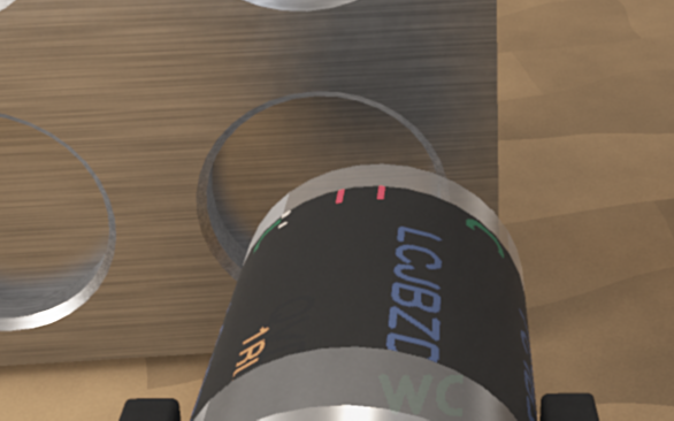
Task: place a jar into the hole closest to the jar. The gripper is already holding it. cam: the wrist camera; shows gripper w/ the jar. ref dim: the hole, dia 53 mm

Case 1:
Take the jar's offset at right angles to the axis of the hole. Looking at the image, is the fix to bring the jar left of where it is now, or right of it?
The fix is to bring it left.

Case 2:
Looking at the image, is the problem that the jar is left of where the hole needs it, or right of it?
It's right of it.

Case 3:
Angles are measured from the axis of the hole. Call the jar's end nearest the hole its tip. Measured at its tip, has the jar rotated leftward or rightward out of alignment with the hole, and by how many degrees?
Rightward, 4°

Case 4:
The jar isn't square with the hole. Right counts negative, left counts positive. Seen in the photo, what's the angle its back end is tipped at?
4°

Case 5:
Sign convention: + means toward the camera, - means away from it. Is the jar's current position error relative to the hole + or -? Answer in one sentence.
The error is +.

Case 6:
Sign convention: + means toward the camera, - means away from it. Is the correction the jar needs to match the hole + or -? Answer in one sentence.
The correction is -.
